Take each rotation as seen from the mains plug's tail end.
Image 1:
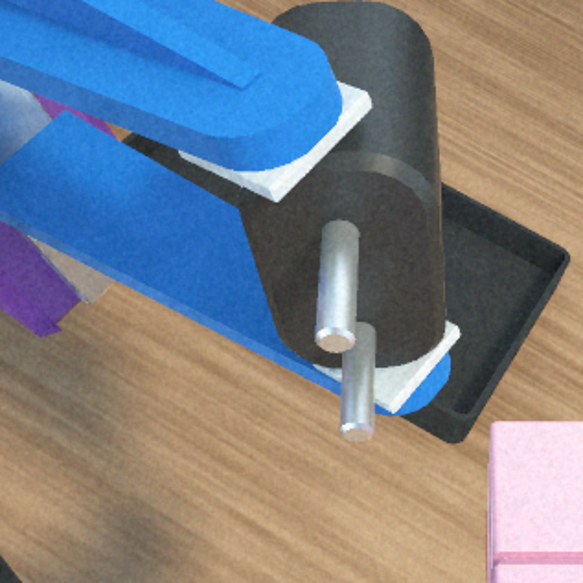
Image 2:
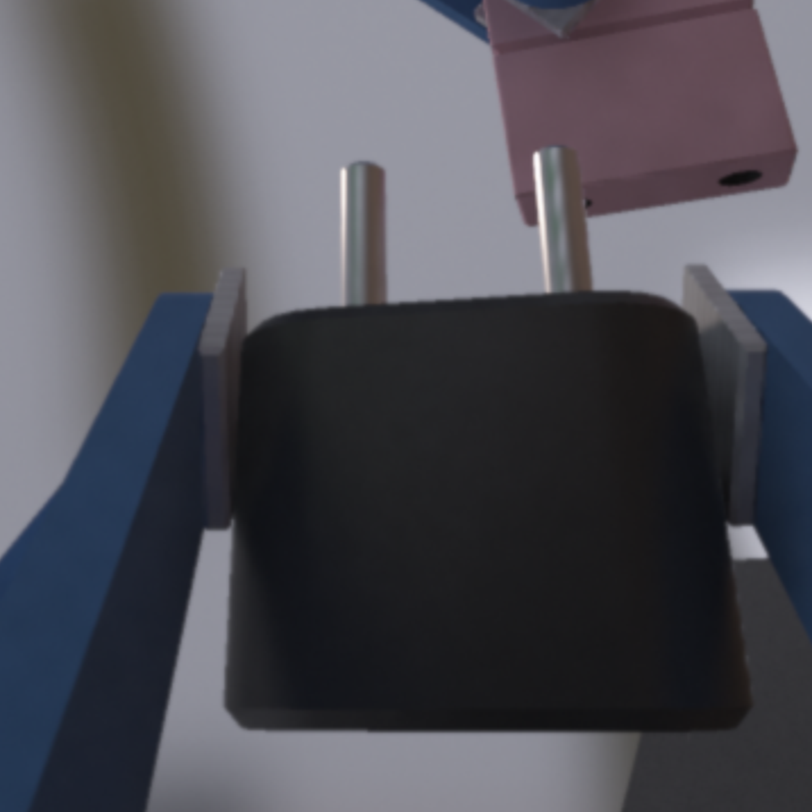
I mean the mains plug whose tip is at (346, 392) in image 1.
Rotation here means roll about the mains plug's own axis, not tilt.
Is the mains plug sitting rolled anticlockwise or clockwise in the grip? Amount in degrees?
Anticlockwise, 12 degrees
